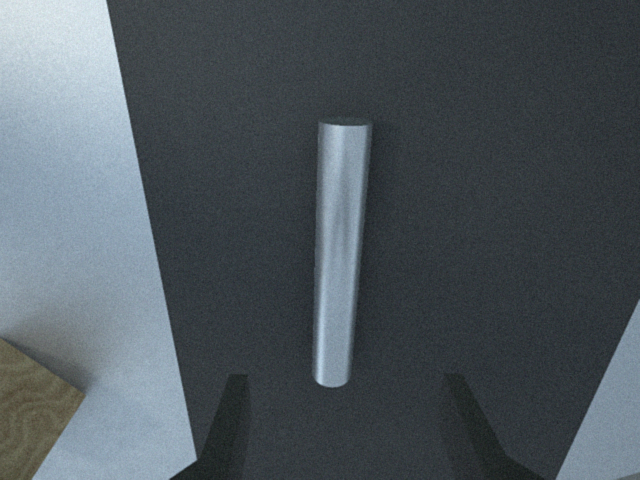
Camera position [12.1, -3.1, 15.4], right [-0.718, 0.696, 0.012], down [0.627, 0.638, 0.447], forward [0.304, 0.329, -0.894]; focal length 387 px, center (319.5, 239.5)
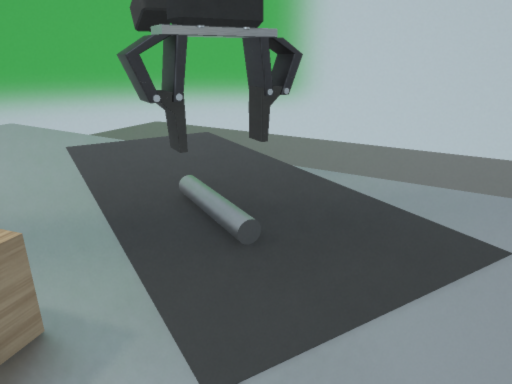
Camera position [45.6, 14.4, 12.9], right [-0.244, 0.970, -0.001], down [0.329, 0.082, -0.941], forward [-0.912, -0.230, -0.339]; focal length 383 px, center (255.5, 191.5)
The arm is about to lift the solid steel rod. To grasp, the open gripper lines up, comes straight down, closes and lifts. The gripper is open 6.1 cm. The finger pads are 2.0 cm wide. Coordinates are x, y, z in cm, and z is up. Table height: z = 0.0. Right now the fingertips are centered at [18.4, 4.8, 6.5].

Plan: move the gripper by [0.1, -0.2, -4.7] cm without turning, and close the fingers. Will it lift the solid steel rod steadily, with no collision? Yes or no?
No

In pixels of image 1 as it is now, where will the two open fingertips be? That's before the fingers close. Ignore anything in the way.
[261, 306] and [403, 306]

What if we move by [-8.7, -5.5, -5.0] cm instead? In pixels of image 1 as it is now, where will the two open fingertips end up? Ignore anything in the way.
[322, 48] and [511, 50]

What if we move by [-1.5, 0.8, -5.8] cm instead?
[303, 284] and [438, 284]

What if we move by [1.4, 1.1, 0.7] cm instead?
[241, 454] and [429, 453]

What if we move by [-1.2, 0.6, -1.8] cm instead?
[292, 349] and [462, 349]
